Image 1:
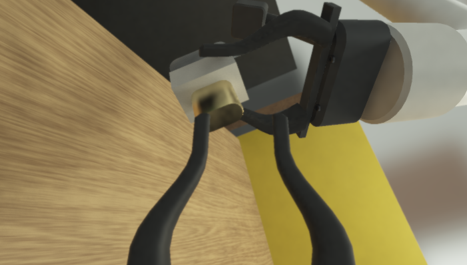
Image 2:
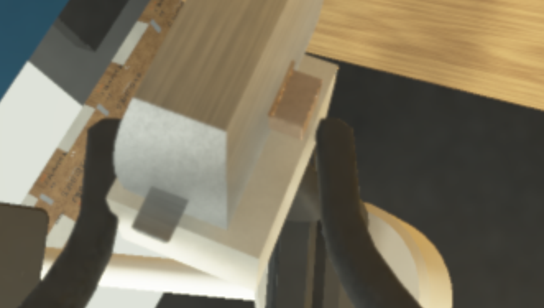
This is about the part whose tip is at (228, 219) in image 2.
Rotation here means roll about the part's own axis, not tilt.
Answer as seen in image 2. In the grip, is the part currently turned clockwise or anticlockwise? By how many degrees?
Clockwise, 23°
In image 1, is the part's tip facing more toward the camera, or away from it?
Toward
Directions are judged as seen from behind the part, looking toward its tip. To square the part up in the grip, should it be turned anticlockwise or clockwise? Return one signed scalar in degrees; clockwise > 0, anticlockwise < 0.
-23
